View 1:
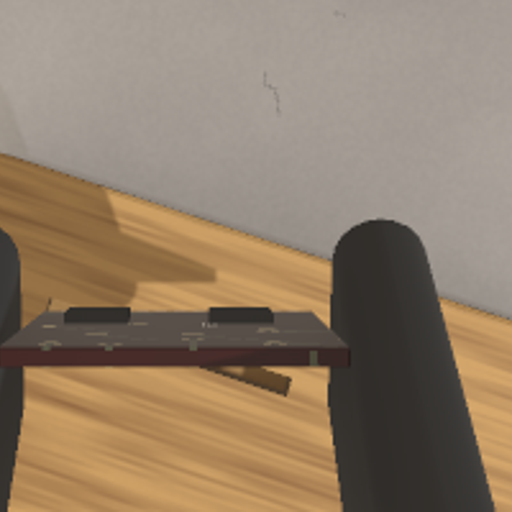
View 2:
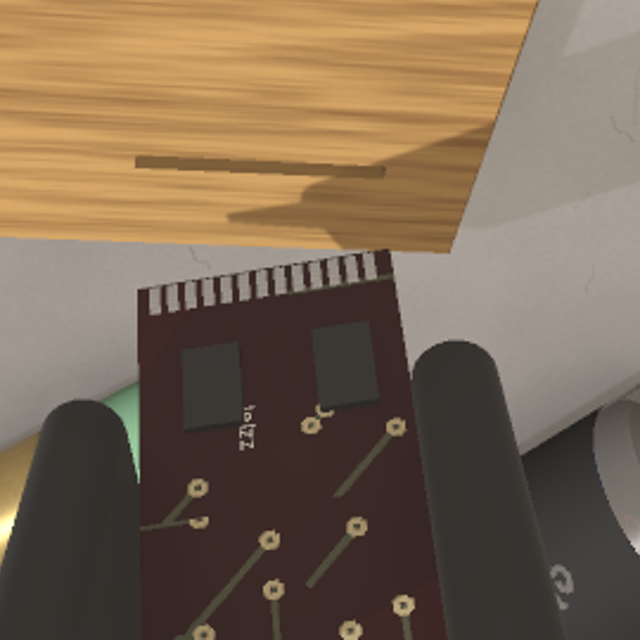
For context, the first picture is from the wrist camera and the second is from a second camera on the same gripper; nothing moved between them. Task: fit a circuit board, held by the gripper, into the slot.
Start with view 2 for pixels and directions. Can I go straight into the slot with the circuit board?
Not yet. Turn the circuit board 17.9° clockwise, as seen from its rear end. Move the circuit board 0.8 mm to the right and 4.1 mm toward the viewer. Then slide it straight in.
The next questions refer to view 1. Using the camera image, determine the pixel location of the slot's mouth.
(167, 346)
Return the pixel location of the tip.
(177, 318)
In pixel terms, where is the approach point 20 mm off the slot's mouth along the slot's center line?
(165, 364)
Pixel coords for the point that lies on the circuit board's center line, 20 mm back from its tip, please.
(176, 332)
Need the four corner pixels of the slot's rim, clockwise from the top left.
(49, 297), (292, 377), (286, 397), (43, 316)
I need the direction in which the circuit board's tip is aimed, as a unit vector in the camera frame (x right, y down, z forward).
[0.00, 0.18, 0.98]
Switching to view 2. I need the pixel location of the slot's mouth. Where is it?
(261, 167)
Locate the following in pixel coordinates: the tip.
(264, 271)
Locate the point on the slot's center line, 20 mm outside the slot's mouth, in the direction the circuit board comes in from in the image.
(274, 308)
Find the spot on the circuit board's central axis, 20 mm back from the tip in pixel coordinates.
(277, 426)
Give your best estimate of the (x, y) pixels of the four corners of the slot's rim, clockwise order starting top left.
(136, 155), (387, 166), (383, 179), (134, 168)
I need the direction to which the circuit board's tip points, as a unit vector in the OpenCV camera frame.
[-0.08, -0.70, 0.71]
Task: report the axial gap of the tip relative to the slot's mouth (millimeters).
11.9
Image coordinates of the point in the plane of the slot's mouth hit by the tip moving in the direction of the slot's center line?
(257, 191)
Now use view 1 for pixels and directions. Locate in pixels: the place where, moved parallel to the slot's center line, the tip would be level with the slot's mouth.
(178, 310)
